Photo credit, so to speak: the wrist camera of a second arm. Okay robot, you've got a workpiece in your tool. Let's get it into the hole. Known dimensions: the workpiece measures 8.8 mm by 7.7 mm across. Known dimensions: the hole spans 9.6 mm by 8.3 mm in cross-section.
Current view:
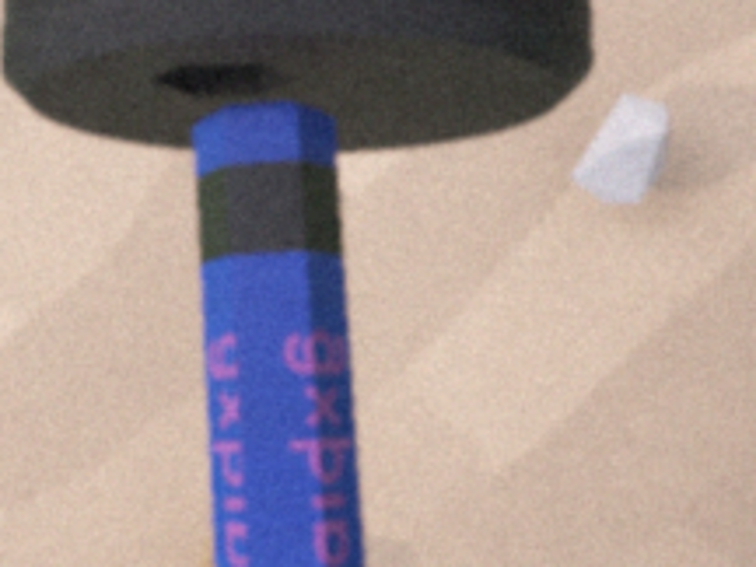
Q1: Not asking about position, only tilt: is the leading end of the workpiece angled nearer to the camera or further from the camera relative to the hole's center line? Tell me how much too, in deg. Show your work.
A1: If it were straight, the workpiece would be seen about 77° from end-on
It's seen about 77° from end-on
Its tail end leans 77 - 77 = 0°
Final answer: 0°
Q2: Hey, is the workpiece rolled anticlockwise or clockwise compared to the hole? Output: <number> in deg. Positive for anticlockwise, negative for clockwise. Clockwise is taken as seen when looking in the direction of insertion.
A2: 4
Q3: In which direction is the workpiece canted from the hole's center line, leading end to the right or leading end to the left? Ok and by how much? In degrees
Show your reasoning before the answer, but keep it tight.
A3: Leading end at [263, 115]
20 mm back along its center line: [282, 442]
If it were straight, that would be at [262, 442]
The difference has a component of 20.0 px to the right
At about 16.88 px/mm, that's 20.0 / 16.88 = 1.2 mm
Its tail end leans asin(1.2 / 20) = 3° that way, so its leading end points to the left
Final answer: Left, 3°
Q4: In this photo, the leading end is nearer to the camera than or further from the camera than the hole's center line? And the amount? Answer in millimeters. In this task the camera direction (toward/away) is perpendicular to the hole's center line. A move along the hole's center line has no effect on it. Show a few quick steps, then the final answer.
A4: Leading end at [263, 115], hole at [225, 80]
Gap along the axis ≈ 2.7 mm
Pushed straight in, it lands at [263, 74]
Its miss has a component of 6.1 px nearer to the camera
Scale that way ≈ 3.84 px/mm
Offset = 6.1 / 3.84 = 1.6 mm
Final answer: Nearer, 1.6 mm
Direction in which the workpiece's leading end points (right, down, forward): [-0.04, -0.98, 0.19]
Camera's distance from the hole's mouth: 9.2 cm
